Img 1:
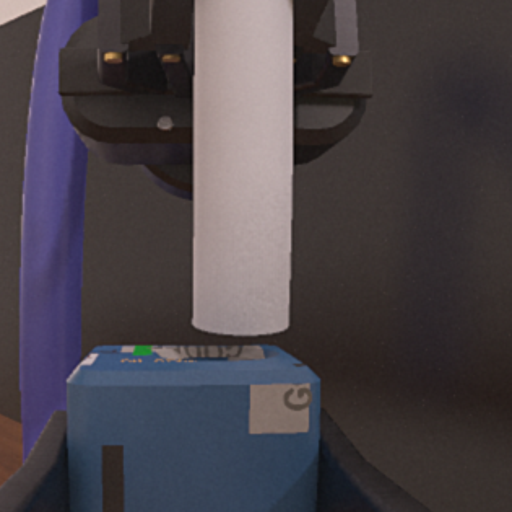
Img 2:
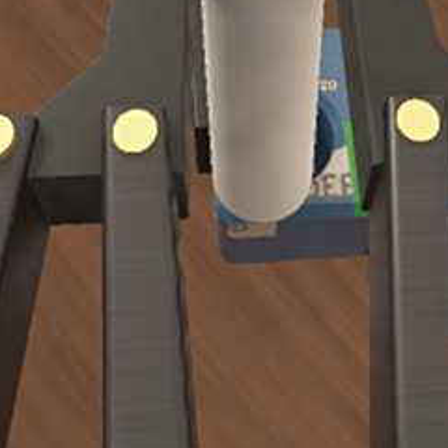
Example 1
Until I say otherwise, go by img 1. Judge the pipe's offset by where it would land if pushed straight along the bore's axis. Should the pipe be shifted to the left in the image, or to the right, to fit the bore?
It should be shifted to the left.

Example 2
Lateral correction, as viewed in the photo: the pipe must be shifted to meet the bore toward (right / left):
Left

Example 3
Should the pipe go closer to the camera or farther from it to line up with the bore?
Closer

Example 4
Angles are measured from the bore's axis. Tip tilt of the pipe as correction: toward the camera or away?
As correction, the tip should be tilted 8.1° toward the camera.

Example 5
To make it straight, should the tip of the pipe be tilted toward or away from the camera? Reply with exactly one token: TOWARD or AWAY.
TOWARD
